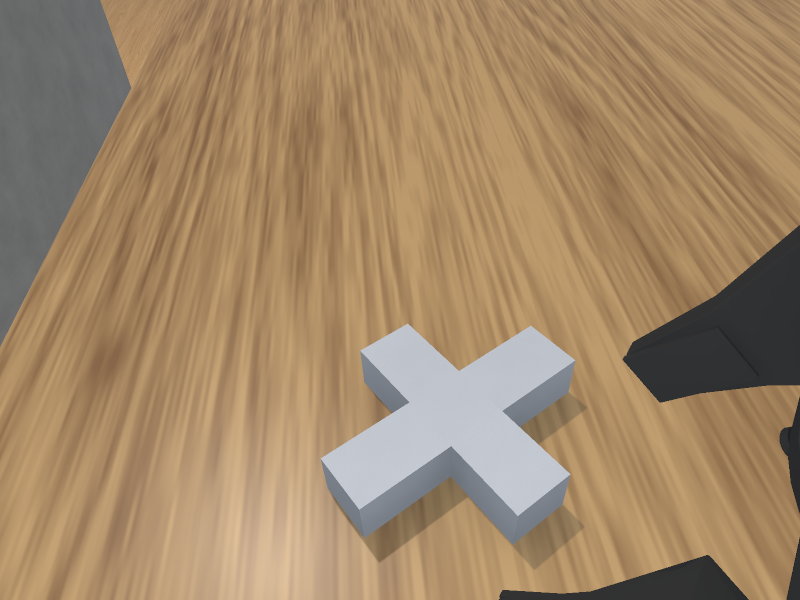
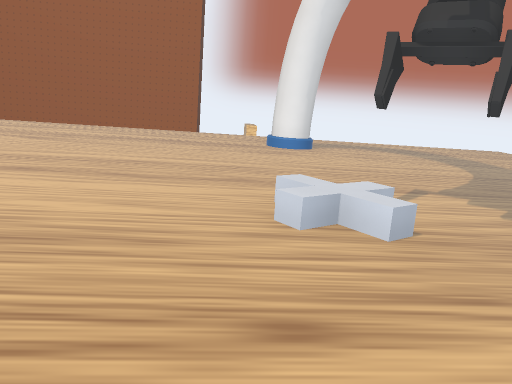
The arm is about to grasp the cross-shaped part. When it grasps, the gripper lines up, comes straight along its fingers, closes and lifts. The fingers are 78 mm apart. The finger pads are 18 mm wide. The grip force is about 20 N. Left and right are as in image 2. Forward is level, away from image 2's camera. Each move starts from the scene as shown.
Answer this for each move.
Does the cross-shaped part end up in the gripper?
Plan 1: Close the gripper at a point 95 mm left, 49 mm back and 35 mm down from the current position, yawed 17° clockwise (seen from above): No.
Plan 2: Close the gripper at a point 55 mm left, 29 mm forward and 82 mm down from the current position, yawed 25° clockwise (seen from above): No.
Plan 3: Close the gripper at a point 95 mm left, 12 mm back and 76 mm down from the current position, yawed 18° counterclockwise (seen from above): No.
